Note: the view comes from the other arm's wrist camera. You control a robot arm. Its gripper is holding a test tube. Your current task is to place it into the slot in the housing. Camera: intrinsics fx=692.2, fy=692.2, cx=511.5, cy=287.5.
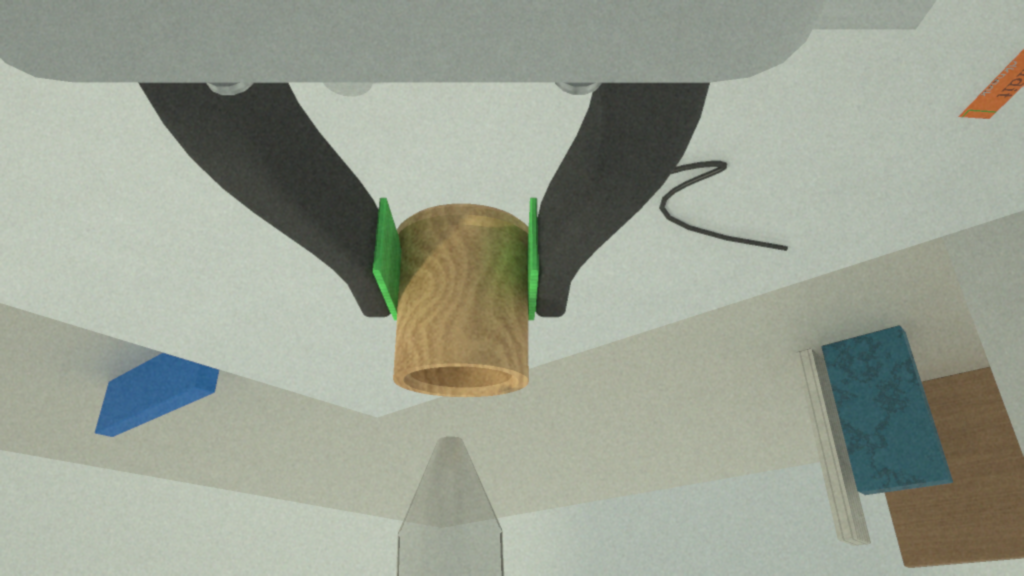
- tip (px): [450, 440]
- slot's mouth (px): [461, 381]
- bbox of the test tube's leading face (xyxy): [437, 436, 462, 443]
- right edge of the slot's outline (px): [511, 382]
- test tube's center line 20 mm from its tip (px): [450, 542]
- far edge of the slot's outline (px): [460, 393]
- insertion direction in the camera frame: [0.00, -0.93, 0.37]
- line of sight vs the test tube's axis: 74 deg
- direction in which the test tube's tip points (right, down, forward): [-0.05, -0.88, 0.47]

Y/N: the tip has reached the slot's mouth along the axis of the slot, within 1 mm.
no
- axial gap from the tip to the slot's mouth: 11 mm
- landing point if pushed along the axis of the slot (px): [451, 385]
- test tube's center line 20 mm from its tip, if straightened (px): [446, 543]
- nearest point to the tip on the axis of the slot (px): [459, 437]

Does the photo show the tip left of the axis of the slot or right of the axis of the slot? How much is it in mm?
left, 2 mm

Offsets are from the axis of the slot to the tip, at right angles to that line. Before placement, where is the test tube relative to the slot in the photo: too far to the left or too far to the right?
It's too far to the left.

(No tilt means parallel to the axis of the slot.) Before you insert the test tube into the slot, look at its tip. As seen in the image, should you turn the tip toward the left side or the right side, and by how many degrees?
The right side, 2 degrees

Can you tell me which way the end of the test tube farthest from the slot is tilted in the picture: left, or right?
Right

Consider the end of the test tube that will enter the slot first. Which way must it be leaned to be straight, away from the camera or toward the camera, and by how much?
Toward the camera, 6°

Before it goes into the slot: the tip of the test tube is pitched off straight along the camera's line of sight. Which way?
Away from the lens

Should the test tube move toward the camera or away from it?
toward

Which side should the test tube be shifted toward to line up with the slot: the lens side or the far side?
the lens side
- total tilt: 7 deg
